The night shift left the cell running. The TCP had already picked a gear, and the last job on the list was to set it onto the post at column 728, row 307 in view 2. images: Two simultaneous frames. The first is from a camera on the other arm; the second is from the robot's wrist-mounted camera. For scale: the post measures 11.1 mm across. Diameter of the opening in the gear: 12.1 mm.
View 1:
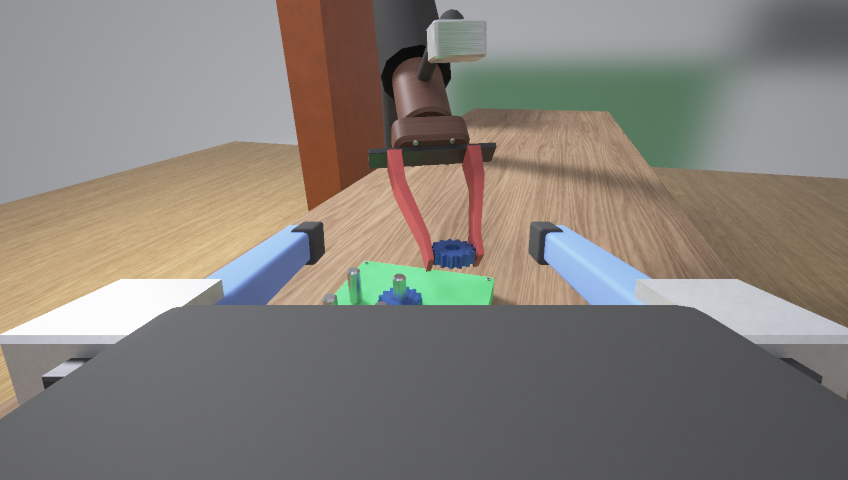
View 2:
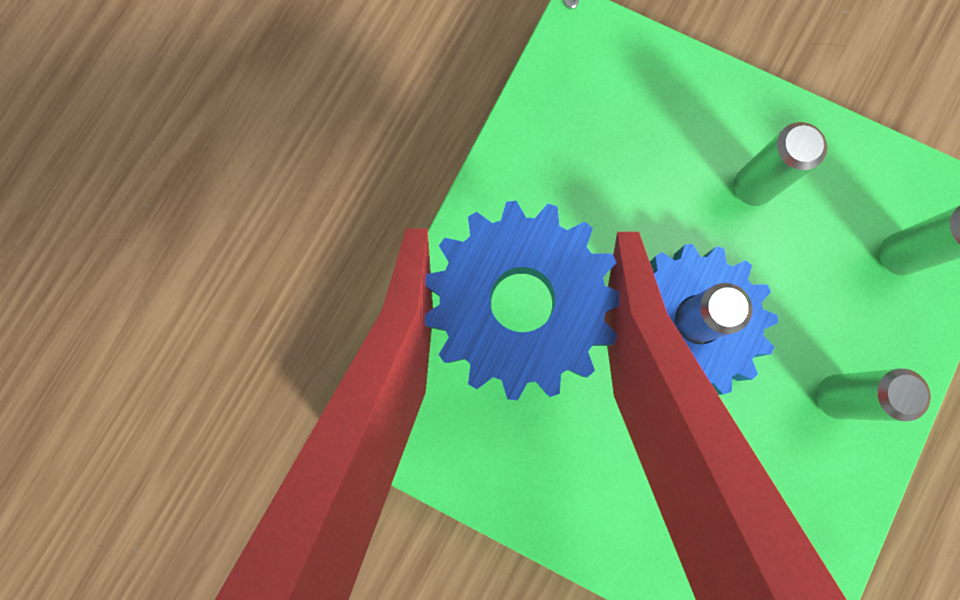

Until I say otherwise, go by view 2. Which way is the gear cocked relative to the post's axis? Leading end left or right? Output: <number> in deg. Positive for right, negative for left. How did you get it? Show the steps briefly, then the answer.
Leading end at (521, 303)
10 mm back along its center line: (522, 299)
If it were straight, that would be at (523, 296)
The difference has a component of 1.4 px left
At about 5.38 px/mm, that's 1.4 / 5.38 = 0.3 mm
Its rear end leans asin(0.3 / 10) = 2° that way, so its leading end points right
Final answer: 2

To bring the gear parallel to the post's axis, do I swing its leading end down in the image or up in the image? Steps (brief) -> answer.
Leading end at (521, 303)
10 mm back along its center line: (522, 299)
If it were straight, that would be at (523, 296)
The difference has a component of 3.1 px down in the image
At about 5.32 px/mm, that's 3.1 / 5.32 = 0.6 mm
Its rear end leans asin(0.6 / 10) = 3° that way, so its leading end points up in the image
Final answer: Down
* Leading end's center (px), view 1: (452, 259)
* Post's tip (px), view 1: (399, 276)
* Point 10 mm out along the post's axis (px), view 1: (398, 265)
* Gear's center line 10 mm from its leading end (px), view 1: (452, 248)
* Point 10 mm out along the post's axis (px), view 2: (744, 300)
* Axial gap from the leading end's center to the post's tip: 9.9 mm
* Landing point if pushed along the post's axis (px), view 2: (519, 310)
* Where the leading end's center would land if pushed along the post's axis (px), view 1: (452, 269)
